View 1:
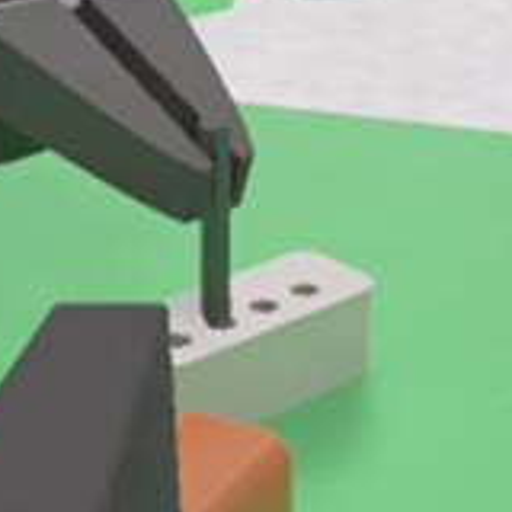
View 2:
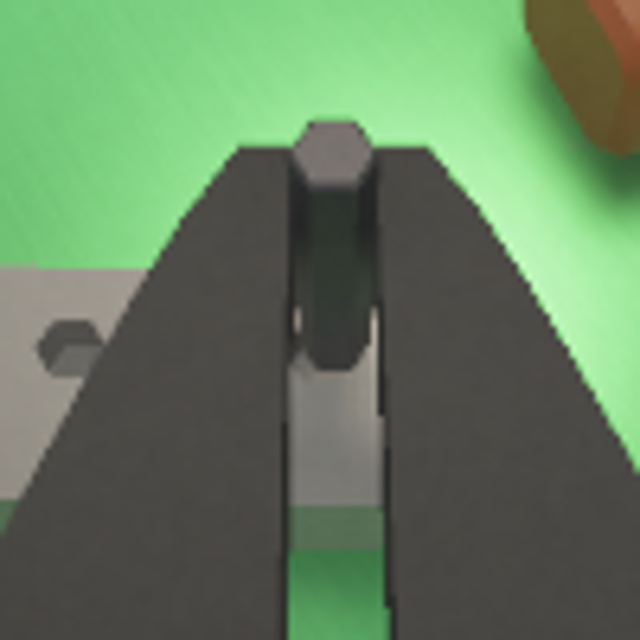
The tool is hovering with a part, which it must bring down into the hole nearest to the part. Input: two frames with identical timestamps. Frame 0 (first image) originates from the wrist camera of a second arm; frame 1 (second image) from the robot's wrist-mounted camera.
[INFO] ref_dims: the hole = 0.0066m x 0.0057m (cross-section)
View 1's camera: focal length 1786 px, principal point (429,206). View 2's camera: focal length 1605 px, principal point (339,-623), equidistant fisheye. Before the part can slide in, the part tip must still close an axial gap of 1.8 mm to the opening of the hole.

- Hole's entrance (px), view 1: (221,323)
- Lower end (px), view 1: (215,316)
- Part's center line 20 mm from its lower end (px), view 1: (214,220)
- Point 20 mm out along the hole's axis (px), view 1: (220,227)
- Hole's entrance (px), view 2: (320,350)
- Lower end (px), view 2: (334,344)
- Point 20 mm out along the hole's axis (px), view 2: (317,269)
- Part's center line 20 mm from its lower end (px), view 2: (334,260)
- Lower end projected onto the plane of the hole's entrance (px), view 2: (334,350)
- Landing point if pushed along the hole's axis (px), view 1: (216,325)
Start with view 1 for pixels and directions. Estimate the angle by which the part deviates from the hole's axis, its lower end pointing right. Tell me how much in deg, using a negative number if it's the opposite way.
0
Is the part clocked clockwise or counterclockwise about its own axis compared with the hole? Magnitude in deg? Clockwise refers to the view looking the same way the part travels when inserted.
1° clockwise
